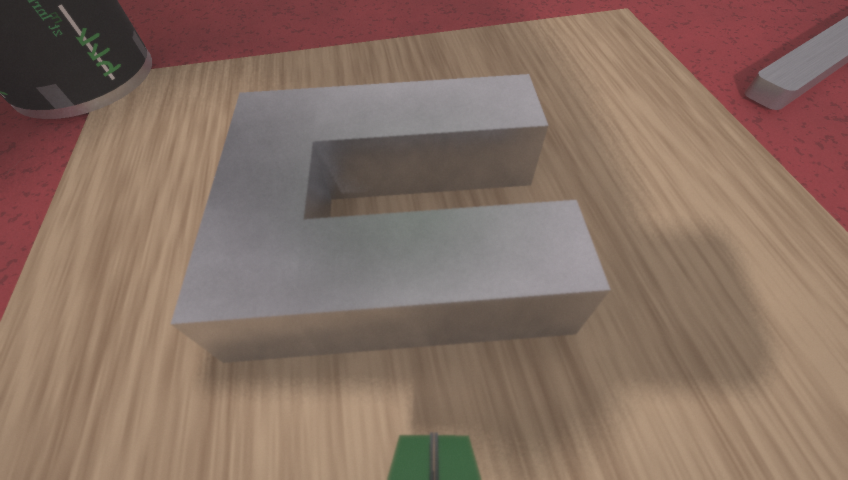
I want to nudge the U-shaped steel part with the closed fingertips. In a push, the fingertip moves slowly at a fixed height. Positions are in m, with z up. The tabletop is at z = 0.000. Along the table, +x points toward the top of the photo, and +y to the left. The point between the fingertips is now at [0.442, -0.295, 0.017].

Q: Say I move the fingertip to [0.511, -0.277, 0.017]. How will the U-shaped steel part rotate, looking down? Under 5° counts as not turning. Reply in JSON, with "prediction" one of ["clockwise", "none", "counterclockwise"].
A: {"prediction": "none"}

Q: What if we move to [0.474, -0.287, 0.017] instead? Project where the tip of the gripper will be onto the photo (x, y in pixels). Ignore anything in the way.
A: [400, 322]

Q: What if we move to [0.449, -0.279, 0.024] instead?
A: [360, 416]

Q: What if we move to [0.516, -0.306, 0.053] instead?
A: [471, 107]
